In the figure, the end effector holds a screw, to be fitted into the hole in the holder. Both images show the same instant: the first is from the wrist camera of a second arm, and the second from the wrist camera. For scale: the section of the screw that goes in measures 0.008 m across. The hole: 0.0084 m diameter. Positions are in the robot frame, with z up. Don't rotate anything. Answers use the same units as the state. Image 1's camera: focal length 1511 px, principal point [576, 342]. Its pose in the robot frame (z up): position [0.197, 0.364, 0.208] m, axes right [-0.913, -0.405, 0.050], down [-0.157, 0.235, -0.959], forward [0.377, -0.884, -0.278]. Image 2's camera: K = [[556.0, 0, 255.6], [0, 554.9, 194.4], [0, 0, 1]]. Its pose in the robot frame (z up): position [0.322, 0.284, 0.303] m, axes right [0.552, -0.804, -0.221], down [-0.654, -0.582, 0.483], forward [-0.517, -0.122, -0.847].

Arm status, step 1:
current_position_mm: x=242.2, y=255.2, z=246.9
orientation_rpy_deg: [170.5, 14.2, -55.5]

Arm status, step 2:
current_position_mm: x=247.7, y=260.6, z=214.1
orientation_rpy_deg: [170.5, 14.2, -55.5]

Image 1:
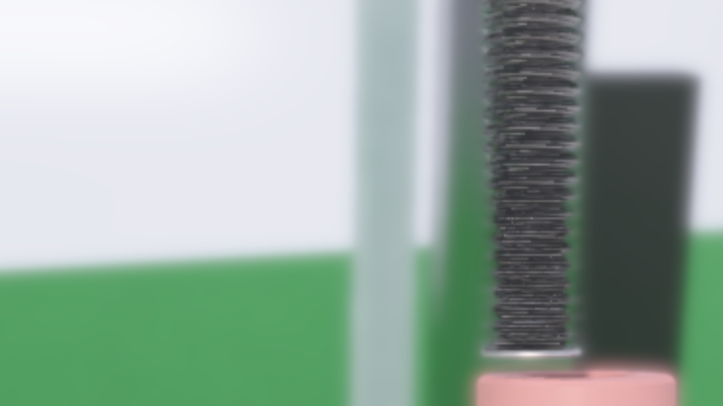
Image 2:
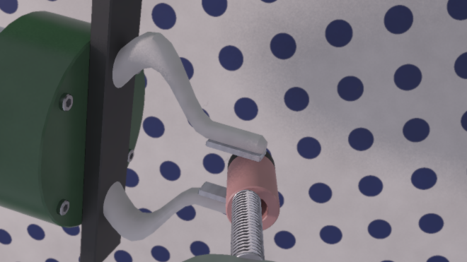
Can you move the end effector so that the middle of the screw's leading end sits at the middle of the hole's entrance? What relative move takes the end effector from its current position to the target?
x=-2.3, y=-3.2, z=-1.8
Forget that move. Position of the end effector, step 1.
x=242.2, y=255.2, z=246.9
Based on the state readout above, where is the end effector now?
x=247.7, y=260.6, z=214.1
